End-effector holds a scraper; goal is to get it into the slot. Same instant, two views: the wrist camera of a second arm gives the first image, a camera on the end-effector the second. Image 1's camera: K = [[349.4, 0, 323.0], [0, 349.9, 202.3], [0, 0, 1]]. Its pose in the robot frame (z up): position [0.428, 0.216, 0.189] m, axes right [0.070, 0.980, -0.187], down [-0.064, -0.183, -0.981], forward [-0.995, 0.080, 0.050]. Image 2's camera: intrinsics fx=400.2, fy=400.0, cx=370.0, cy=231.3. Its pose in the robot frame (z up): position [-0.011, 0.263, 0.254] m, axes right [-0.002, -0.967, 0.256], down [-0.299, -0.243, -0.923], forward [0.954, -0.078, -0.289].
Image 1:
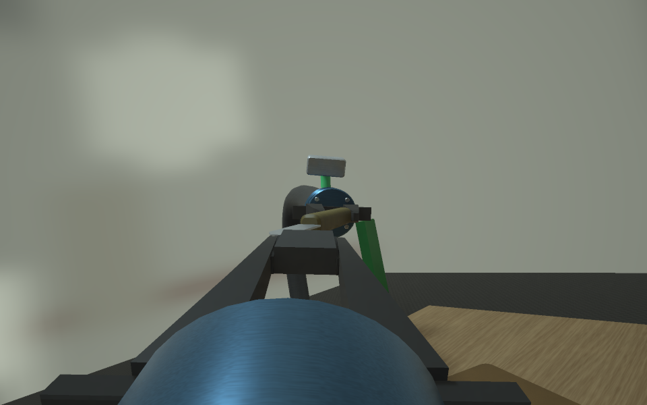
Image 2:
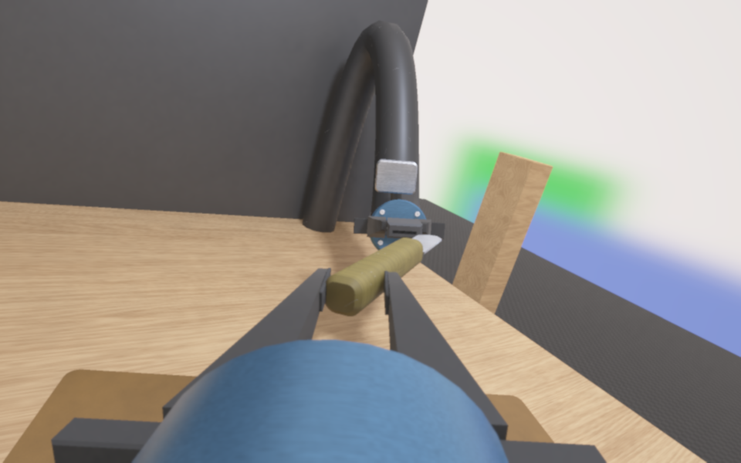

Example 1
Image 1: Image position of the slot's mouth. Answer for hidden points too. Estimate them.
x=308, y=241
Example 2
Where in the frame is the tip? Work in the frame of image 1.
x=275, y=235
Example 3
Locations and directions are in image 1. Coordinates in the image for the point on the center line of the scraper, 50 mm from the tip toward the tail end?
x=309, y=225
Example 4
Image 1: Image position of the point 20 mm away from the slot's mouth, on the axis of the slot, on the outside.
x=309, y=233
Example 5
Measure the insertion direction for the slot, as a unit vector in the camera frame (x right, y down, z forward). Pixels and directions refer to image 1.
[0.01, 0.11, -0.99]
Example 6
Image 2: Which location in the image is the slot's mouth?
x=404, y=232
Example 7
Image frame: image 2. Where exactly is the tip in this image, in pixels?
x=432, y=235
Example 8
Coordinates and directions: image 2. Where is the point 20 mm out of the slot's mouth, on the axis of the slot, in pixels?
x=405, y=236
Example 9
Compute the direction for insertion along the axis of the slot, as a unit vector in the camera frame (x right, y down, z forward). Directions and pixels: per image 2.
[0.04, -0.13, 0.99]
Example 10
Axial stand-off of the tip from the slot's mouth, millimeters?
12.0 mm
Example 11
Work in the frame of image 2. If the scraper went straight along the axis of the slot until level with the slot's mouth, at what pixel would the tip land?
x=430, y=233
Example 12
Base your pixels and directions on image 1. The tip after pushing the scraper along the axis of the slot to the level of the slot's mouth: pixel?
x=272, y=239
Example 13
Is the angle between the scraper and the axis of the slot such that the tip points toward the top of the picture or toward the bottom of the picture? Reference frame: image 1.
up
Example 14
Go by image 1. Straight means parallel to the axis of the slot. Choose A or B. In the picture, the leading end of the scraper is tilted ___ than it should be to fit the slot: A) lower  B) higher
B
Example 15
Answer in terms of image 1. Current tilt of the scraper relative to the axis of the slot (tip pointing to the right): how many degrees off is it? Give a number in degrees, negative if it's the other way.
-20
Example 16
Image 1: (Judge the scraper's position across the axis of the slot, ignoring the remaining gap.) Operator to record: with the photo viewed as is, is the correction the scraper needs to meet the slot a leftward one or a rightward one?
Rightward
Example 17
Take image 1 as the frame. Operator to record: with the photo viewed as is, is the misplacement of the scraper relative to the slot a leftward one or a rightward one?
Leftward
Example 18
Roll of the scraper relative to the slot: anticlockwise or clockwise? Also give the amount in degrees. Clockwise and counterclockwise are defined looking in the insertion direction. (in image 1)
clockwise, 3 degrees
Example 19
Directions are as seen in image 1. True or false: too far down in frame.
False
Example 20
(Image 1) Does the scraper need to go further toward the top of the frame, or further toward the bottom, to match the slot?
Further toward the bottom
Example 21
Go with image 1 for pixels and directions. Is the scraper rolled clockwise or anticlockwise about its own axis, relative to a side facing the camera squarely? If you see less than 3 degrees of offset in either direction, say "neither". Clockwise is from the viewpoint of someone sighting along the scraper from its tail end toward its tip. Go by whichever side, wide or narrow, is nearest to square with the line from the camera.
anticlockwise
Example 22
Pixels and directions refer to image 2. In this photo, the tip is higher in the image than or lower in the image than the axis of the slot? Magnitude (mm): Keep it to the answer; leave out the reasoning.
lower, 0.7 mm
